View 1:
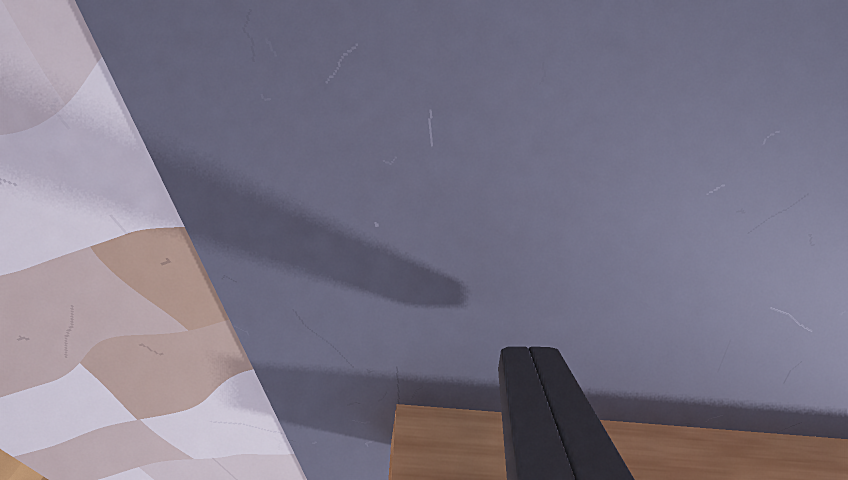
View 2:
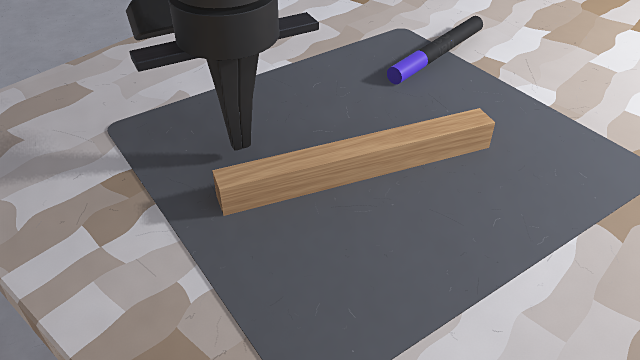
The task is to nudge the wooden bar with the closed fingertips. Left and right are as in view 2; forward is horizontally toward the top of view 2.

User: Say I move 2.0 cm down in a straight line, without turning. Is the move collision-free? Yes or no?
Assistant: No
